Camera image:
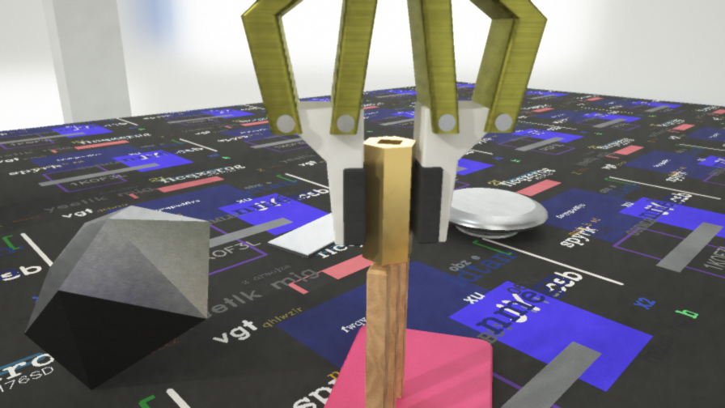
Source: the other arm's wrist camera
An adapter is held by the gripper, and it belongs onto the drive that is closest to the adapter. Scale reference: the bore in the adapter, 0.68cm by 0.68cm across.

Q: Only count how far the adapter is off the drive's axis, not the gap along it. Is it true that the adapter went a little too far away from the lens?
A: Yes
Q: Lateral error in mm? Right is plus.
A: 2 mm
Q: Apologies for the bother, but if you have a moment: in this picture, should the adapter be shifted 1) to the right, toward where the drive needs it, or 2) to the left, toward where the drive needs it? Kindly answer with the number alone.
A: 2
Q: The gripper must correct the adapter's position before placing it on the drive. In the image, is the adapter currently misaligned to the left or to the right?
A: To the right
